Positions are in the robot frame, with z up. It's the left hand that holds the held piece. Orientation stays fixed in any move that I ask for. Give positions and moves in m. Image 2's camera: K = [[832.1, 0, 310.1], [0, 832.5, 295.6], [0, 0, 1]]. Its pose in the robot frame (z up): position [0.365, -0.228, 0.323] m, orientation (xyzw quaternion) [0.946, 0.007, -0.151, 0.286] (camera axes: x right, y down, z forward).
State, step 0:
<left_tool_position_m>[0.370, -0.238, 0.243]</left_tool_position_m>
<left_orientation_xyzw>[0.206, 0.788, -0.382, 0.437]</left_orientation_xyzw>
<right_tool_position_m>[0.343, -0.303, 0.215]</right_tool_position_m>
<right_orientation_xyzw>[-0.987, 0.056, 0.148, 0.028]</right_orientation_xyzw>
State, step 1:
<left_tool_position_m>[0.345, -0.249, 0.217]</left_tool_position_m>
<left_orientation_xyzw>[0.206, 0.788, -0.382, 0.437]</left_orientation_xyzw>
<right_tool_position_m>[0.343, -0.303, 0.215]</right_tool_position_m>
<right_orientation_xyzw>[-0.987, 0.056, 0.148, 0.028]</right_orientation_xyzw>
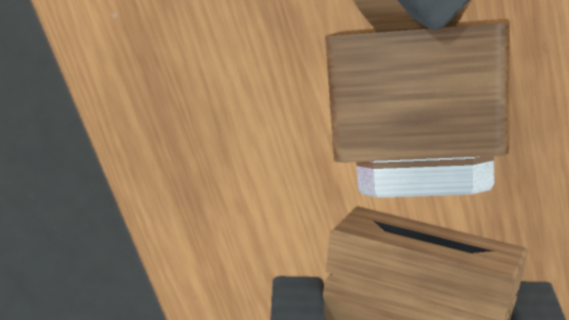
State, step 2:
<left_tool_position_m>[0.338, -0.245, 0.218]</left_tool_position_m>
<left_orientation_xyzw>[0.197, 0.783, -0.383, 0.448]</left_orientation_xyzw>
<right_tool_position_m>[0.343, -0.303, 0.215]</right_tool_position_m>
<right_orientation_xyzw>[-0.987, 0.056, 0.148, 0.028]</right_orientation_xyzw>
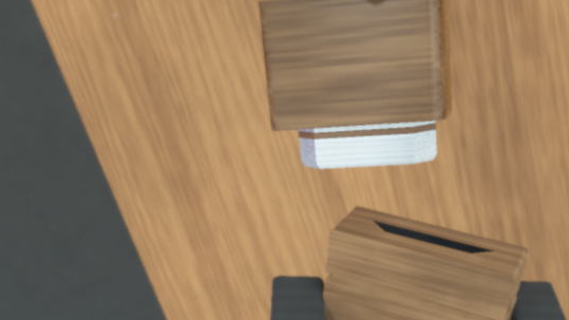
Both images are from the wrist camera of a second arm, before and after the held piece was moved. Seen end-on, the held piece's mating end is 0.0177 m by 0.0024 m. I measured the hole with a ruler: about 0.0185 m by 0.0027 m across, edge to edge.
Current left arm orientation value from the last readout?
[0.197, 0.783, -0.383, 0.448]
